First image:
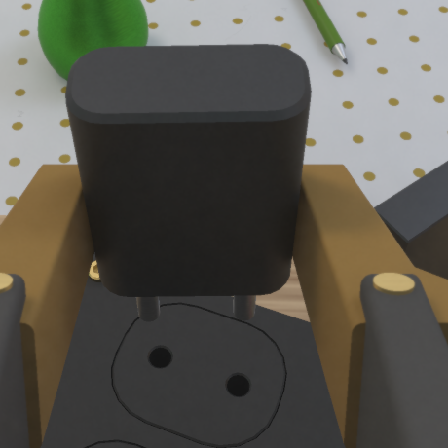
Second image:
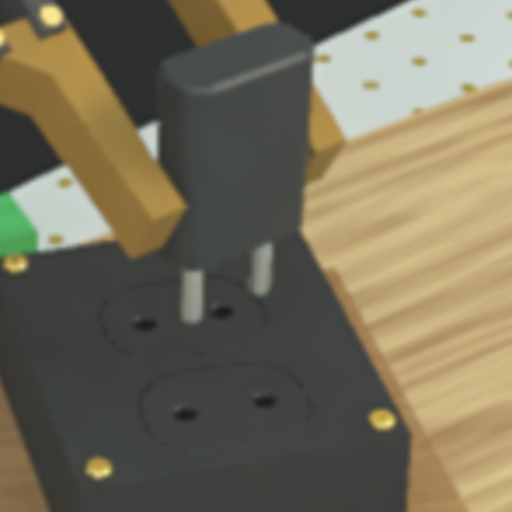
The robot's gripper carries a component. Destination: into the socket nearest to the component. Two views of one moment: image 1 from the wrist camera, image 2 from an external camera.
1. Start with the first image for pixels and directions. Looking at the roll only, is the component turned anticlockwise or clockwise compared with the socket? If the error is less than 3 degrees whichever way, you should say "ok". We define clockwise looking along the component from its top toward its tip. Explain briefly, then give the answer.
Across its tip, its midline runs from (138, 313) to (254, 312)
Matched to the socket, that would run from (143, 295) to (251, 331)
So it's rolled about 21° anticlockwise
Final answer: anticlockwise
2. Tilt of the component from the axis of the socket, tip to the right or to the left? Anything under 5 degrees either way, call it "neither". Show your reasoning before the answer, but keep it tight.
Tip at (196, 313)
50 mm back along its center line: (190, 142)
If it were straight, that would be at (197, 145)
The difference has a component of 7.5 px to the left
At about 6.49 px/mm, that's 7.5 / 6.49 = 1.2 mm
Its top leans asin(1.2 / 50) = 1° that way, so its tip points to the right
Final answer: neither
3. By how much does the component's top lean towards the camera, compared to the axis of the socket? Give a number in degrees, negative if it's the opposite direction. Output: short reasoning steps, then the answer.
Tip at (196, 313)
50 mm back along its center line: (190, 142)
If it were straight, that would be at (197, 145)
The difference has a component of 3.2 px further from the camera
At about 4.8 px/mm, that's 3.2 / 4.8 = 0.7 mm
Its top leans asin(0.7 / 50) = 1° that way, so its tip points nearer to the camera
Final answer: -1
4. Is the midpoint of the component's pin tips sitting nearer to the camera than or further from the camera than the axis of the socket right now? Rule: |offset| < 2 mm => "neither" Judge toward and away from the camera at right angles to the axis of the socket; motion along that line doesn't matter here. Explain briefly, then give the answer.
The first image: tip at (196, 313), socket at (198, 370)
The second image: tip at (225, 304), socket at (224, 406)
Let g be the gap along the axis, d the offset away from the first image's camera, and s the offset to the right in the first image
s ≈ -0.6 mm
In the first image it looks 11.1 mm out along the axis: 0.45 g + 0.89 d = 11.1
In the second image it looks 22.8 mm out along the axis: 0.8 g - 0.48 d - 0.37 s = 22.8
Solving: g = 27.4 mm, d = -1.4 mm
Final answer: neither
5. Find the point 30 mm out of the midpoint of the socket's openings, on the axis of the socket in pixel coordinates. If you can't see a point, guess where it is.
(199, 300)
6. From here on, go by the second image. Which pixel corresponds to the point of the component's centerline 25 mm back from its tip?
(230, 209)
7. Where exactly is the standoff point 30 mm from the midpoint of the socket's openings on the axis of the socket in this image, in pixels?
(227, 298)
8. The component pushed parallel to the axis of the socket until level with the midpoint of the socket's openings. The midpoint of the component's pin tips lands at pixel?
(223, 402)
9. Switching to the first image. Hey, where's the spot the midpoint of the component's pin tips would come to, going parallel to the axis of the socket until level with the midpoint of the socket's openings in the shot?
(196, 376)
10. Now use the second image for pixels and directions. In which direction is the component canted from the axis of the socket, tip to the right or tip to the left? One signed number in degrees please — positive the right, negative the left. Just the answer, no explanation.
-2
